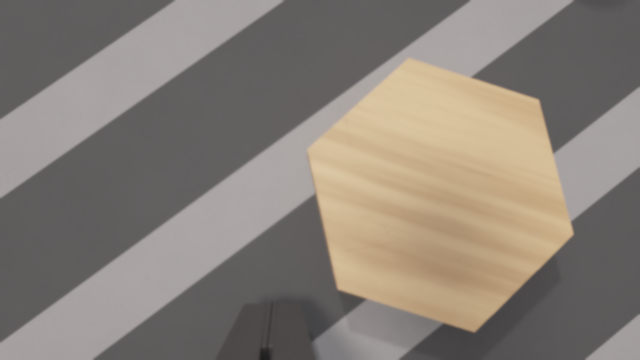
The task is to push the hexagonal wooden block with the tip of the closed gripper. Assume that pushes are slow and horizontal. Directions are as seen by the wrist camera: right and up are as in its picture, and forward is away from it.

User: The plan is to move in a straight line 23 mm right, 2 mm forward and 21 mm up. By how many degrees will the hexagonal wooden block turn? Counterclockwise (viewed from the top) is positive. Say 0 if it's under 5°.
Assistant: 0
